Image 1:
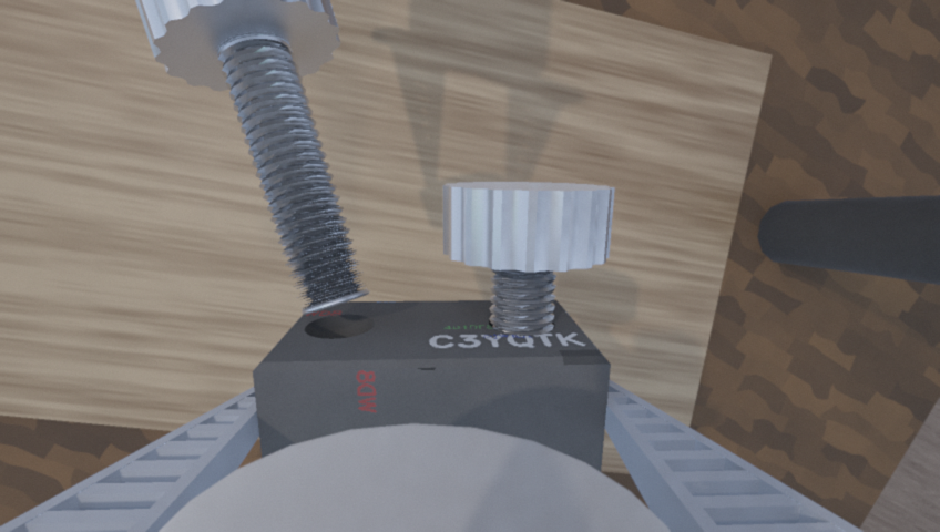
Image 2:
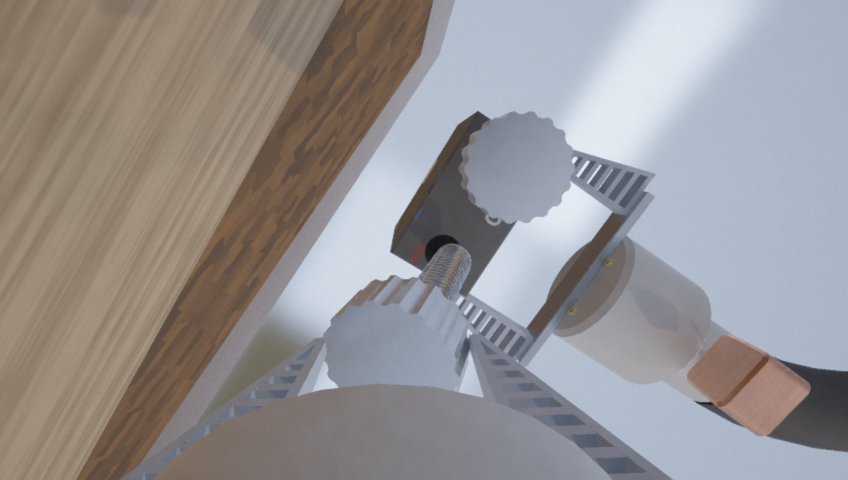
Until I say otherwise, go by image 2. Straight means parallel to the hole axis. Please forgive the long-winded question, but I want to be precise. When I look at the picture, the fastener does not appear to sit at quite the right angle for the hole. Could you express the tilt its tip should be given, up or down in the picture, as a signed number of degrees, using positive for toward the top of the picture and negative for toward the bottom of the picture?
-8°
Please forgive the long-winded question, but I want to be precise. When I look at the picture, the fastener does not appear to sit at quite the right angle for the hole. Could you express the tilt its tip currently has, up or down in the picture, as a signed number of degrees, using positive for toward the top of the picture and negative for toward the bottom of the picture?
+8°
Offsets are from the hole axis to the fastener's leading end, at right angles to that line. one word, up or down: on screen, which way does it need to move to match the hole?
up
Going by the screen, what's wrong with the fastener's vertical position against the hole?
It's low
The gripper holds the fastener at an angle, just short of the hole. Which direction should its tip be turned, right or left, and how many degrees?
Left, 20 degrees
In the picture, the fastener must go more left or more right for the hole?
More left
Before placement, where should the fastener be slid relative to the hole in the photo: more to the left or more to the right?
It should be slid more to the left.
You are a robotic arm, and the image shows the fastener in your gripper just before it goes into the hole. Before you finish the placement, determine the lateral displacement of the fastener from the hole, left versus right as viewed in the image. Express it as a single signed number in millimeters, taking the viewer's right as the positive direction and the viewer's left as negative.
+5.0 mm
